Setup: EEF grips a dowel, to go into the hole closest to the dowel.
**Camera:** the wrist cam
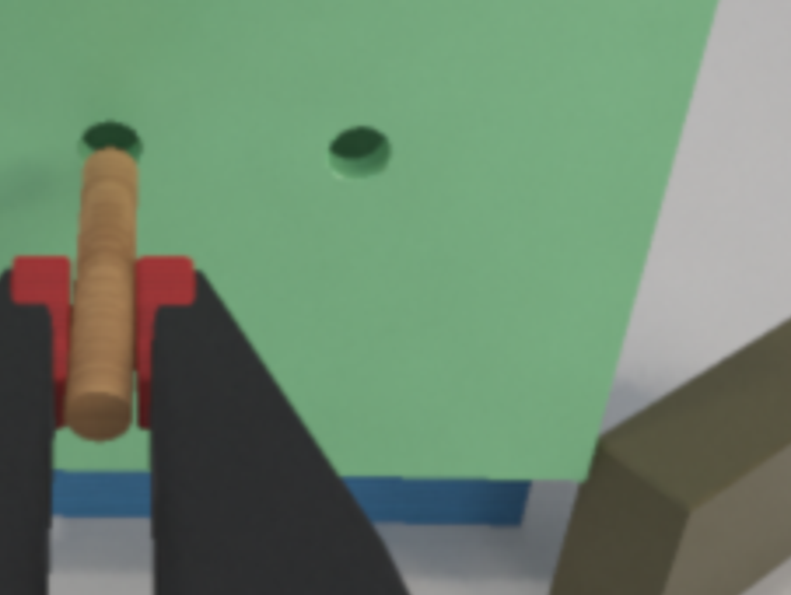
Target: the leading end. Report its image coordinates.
[110, 172]
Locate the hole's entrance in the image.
[110, 149]
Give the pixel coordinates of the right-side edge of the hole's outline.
[141, 149]
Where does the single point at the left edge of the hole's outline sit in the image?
[78, 148]
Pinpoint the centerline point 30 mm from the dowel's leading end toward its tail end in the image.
[102, 346]
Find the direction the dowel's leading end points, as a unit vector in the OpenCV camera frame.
[0.03, -0.54, 0.84]
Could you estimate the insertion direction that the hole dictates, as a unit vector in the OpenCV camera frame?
[0.01, -0.54, 0.84]
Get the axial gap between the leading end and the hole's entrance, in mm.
6.1 mm
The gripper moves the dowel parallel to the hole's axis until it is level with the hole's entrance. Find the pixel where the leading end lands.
[110, 143]
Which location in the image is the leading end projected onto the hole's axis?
[109, 178]
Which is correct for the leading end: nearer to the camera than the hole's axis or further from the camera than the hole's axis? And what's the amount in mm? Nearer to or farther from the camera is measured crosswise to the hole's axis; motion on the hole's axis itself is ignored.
Nearer, 0.8 mm
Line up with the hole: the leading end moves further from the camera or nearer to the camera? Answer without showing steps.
Further
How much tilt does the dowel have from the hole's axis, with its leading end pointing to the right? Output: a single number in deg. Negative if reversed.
1.3
